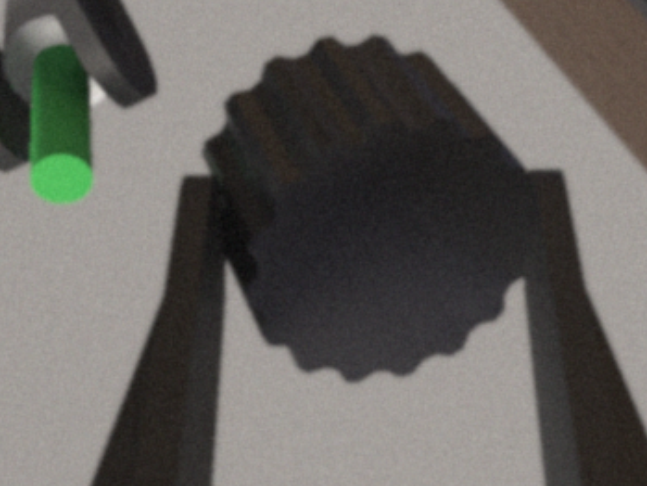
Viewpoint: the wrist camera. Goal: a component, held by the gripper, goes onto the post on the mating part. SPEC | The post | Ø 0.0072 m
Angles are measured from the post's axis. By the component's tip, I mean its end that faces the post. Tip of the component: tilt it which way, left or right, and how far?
10° to the right
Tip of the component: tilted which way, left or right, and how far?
10° to the left
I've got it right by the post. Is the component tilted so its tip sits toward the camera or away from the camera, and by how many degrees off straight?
Tip away from the camera, 6°
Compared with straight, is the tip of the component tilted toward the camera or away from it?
The tip is tilted 6° away from the camera.
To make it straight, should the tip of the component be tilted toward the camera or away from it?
The tip should be tilted 6° toward the camera.
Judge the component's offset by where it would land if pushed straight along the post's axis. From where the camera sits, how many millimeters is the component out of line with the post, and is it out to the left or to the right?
32.2 mm, to the right
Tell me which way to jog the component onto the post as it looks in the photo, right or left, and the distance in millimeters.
Left, 32.2 millimeters
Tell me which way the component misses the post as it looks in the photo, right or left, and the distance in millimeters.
Right, 32.2 millimeters
